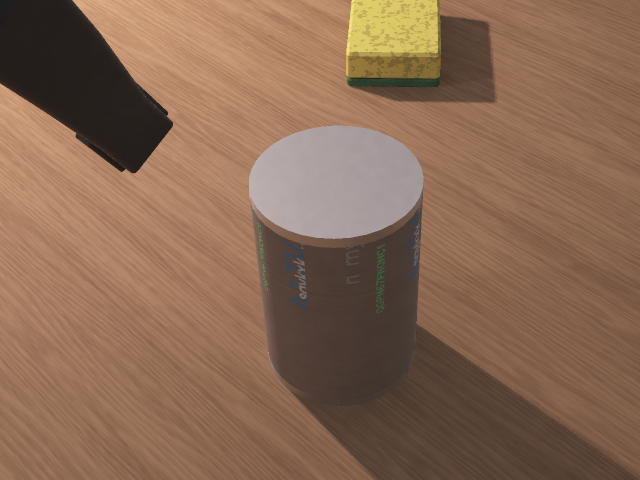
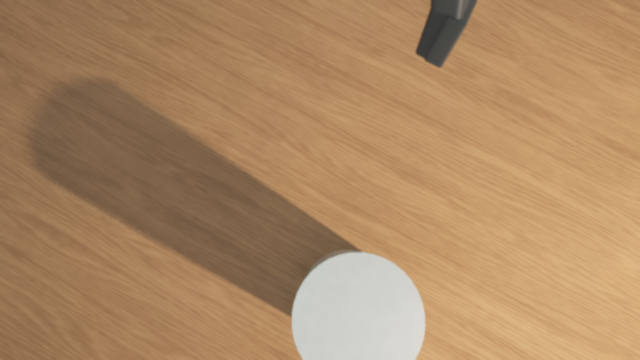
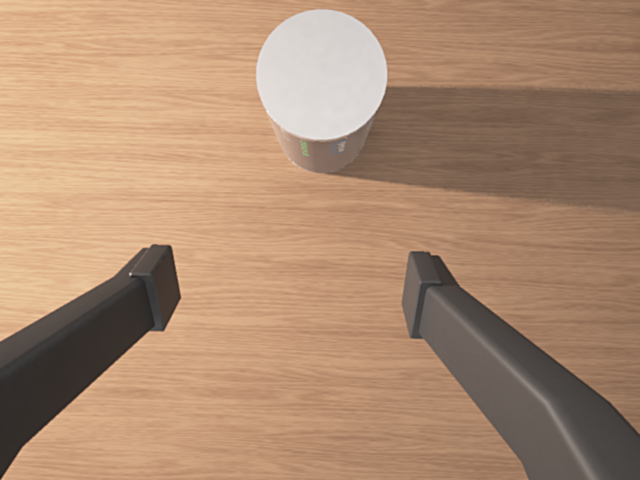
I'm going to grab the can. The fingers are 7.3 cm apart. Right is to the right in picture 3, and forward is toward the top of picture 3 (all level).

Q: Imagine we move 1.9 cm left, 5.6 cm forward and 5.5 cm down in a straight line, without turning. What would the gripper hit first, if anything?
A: Nothing
